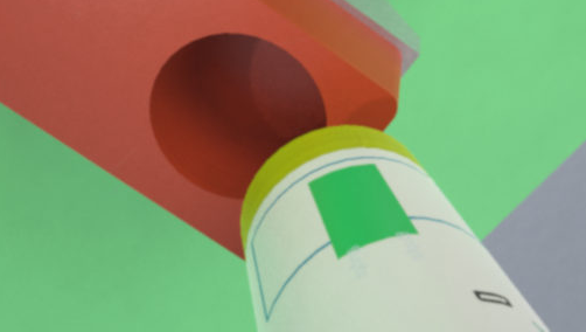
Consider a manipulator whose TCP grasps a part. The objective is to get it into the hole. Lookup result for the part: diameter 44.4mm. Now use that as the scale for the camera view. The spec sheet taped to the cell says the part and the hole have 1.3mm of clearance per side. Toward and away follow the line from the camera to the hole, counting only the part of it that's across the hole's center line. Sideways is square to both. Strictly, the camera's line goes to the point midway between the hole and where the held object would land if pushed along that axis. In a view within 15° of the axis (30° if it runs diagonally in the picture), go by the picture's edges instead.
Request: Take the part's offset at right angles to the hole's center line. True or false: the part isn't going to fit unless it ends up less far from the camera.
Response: True
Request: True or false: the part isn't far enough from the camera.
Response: False
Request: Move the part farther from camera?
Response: No
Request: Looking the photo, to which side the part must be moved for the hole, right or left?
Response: Left
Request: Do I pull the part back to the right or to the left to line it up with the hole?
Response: left
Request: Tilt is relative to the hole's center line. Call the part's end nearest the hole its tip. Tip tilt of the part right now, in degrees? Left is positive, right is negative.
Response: +18.9°
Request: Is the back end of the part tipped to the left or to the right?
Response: right
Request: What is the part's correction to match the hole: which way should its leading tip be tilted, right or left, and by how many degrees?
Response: Right, 18.9 degrees
